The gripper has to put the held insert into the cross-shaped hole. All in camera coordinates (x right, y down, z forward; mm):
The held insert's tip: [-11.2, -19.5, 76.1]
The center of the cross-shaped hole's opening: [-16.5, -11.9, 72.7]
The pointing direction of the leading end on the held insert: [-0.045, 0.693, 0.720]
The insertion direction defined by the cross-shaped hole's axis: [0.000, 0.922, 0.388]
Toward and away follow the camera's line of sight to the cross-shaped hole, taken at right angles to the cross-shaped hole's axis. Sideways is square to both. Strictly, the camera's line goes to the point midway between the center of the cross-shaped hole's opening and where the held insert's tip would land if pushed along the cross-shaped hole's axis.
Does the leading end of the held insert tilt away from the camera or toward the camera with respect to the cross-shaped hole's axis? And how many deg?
Away, 23 degrees

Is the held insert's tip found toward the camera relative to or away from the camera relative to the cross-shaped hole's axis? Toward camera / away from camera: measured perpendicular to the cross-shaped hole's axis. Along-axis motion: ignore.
Away

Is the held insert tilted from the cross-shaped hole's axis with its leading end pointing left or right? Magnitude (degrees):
Right, 2 degrees

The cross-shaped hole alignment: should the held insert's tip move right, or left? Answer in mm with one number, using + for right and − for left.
-6.3
